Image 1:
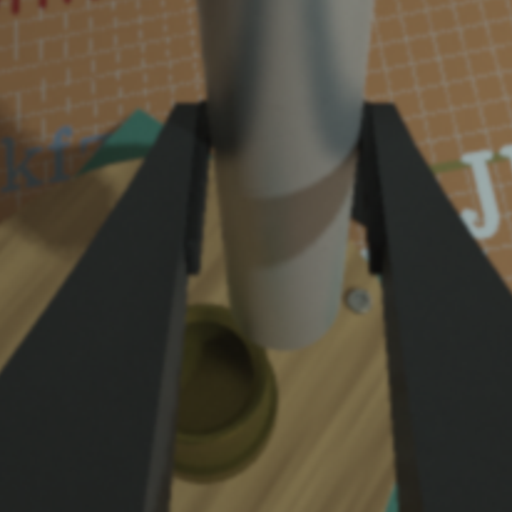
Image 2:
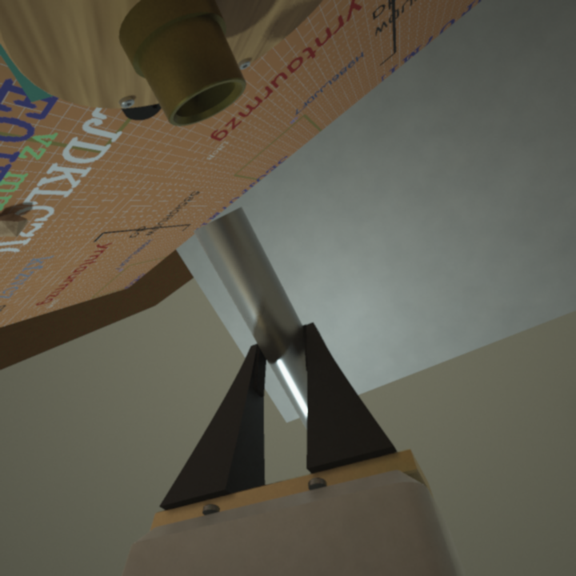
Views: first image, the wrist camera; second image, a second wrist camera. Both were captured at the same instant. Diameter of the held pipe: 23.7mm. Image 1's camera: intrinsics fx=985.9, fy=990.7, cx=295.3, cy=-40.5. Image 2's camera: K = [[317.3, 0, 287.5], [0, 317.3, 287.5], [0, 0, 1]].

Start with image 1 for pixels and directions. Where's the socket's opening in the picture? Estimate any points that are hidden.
(200, 370)
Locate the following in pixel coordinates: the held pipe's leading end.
(284, 293)
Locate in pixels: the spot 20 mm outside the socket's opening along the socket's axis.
(195, 340)
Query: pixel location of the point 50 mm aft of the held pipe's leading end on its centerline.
(284, 179)
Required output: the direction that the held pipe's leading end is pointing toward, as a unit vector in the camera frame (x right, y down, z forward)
[-0.01, 0.65, 0.76]
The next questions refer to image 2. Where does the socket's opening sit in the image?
(208, 104)
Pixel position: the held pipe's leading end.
(217, 218)
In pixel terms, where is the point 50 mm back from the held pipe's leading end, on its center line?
(269, 314)
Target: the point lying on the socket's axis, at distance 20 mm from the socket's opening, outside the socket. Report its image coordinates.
(233, 155)
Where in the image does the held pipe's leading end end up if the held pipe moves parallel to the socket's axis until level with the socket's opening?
(170, 131)
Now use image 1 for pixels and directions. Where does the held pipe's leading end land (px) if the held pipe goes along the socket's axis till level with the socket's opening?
(284, 356)
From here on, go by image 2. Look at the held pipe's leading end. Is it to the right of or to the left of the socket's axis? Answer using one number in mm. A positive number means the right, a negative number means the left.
-18.1
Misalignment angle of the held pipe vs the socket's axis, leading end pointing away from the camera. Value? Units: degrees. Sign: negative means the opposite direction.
0
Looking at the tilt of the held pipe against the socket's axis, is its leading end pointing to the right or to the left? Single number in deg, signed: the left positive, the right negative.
0
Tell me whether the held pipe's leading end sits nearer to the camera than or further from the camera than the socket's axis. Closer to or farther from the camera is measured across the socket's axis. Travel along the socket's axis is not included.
Further
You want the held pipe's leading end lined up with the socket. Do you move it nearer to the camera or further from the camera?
Nearer
